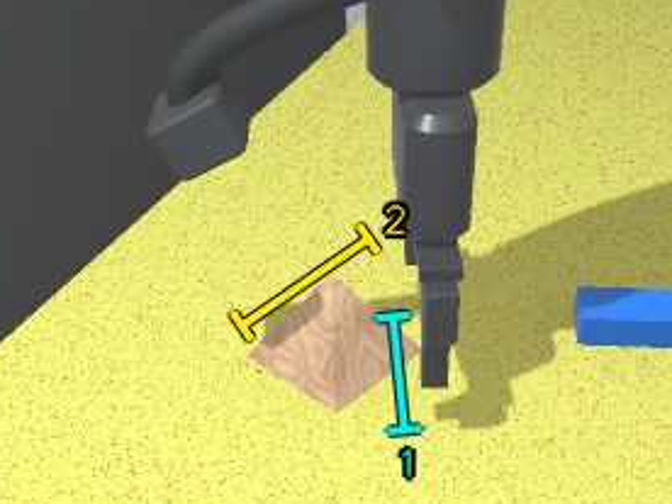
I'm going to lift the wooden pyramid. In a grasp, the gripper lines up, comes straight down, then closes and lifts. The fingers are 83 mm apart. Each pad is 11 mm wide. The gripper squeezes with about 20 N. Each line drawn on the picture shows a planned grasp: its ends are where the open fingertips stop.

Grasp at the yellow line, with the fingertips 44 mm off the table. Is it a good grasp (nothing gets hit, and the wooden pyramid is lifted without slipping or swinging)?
No.
